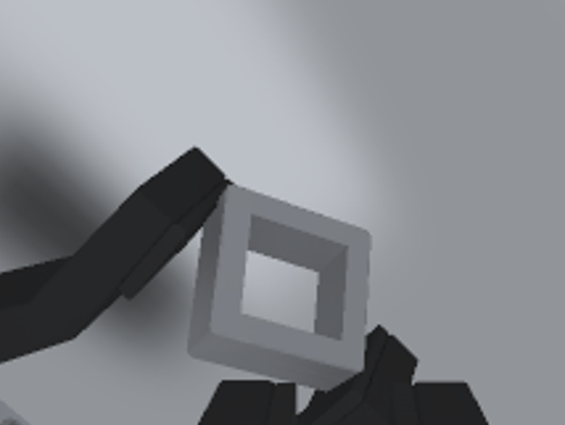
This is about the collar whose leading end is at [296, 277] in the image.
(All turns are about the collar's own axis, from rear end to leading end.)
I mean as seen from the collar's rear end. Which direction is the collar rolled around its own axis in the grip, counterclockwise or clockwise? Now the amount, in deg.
clockwise, 30 degrees

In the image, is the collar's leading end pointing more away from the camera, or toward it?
toward
